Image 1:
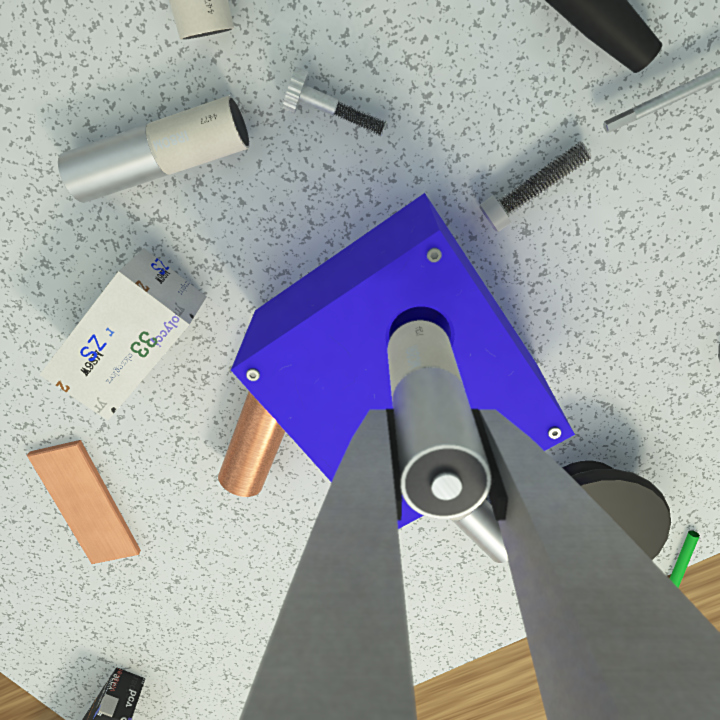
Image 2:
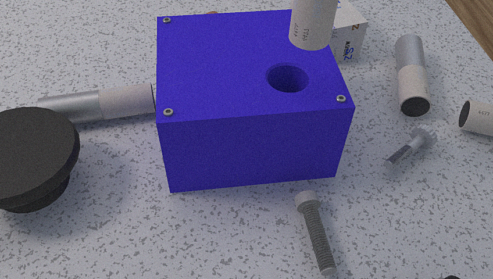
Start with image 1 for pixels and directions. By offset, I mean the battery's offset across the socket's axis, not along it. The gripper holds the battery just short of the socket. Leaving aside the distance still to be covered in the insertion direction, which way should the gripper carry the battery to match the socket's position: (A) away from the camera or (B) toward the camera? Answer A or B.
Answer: A
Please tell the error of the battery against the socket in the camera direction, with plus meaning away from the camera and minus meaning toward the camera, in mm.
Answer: -6.9 mm
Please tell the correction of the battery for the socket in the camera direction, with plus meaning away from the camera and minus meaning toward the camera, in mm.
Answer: +6.9 mm
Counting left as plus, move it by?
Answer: -1.1 mm
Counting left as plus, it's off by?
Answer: 1.1 mm
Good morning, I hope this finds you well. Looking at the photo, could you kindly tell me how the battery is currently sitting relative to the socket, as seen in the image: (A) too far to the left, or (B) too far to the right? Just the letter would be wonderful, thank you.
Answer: A
